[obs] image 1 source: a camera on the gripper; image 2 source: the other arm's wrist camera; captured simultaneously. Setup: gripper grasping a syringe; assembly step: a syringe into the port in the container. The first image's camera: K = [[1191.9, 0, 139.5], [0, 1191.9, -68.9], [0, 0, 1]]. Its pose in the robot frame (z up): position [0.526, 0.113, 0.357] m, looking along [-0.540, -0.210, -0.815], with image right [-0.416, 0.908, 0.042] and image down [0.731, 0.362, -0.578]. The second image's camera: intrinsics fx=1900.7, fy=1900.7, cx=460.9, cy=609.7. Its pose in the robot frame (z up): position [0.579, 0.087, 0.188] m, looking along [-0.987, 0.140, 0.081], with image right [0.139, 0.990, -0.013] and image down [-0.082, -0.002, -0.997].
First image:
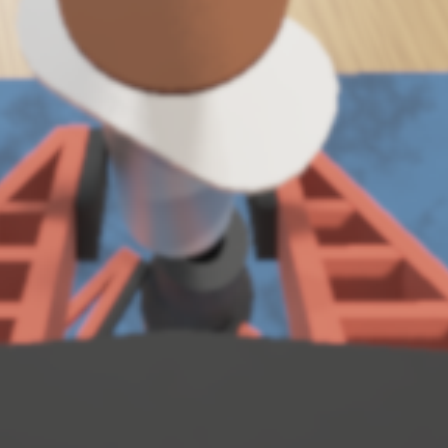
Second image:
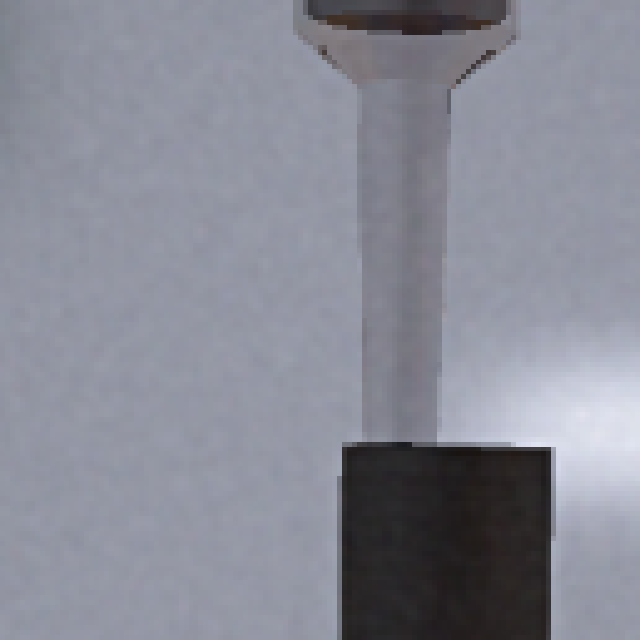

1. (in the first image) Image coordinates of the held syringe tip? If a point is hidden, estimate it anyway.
[177, 239]
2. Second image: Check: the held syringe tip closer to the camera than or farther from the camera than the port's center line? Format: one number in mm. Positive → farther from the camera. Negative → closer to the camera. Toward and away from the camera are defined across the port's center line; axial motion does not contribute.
-2
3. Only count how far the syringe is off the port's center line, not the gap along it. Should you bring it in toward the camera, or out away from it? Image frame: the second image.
Out away from it
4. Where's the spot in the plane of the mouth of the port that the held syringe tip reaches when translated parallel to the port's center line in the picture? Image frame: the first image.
[177, 239]
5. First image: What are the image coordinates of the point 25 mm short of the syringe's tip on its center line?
[176, 195]
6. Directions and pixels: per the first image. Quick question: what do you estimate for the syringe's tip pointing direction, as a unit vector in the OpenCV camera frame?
[0.03, 0.43, 0.90]
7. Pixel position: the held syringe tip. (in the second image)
[400, 443]
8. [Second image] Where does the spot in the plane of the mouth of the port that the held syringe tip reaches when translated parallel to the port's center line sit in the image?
[400, 444]
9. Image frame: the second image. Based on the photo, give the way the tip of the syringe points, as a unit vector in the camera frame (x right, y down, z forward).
[-0.02, 0.99, 0.10]
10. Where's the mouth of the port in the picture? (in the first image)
[201, 240]
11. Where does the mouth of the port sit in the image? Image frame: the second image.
[447, 445]
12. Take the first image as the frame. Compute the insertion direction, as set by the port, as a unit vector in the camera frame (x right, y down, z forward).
[0.03, 0.43, 0.90]
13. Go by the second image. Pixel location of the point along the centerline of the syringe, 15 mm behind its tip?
[404, 182]
